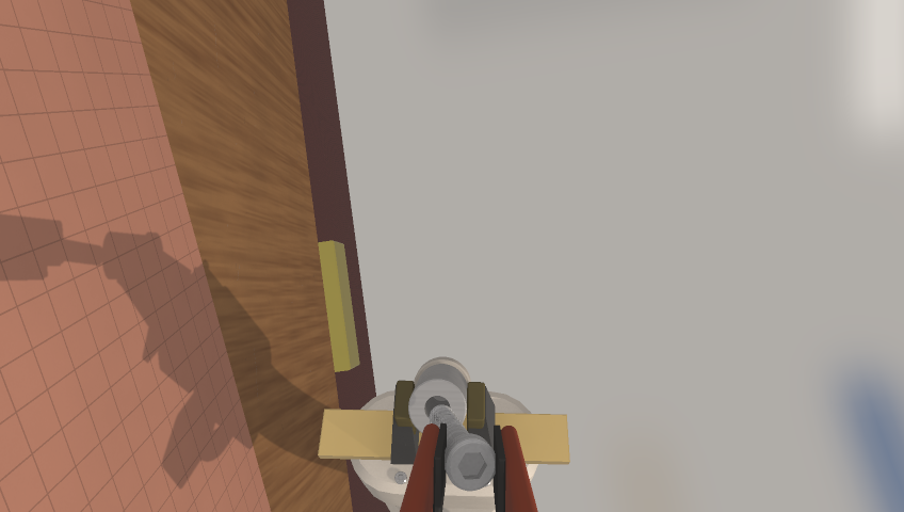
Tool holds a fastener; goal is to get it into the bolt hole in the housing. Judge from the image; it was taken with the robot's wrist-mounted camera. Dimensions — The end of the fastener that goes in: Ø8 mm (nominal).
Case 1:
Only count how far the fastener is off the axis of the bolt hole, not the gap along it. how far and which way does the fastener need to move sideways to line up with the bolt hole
1.7 mm left
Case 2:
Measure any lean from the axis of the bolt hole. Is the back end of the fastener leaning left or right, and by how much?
Right, 11.8°
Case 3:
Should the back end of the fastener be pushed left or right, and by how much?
Left, 11.8°
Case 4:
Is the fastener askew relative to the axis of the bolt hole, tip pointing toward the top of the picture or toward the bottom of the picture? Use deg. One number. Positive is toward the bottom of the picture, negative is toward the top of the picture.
0.2
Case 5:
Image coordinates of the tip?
(441, 416)
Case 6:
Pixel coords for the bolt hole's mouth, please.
(437, 408)
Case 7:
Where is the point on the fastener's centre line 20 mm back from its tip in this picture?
(452, 434)
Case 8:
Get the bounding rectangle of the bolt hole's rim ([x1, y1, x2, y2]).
[424, 395, 450, 421]
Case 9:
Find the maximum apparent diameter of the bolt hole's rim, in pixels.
26
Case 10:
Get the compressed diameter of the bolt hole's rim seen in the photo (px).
26
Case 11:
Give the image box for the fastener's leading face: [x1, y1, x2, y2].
[429, 404, 453, 429]
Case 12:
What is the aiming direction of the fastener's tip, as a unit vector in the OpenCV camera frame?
[-0.17, 0.01, 0.99]
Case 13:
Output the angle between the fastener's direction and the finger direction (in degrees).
11.8
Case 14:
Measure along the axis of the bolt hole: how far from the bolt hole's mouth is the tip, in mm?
Unclear from nearly end-on: about 0 to 18 mm. A side view would settle it.
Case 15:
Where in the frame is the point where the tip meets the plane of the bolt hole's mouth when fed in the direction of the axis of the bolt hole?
(442, 410)
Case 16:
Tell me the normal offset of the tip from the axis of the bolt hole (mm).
1.8
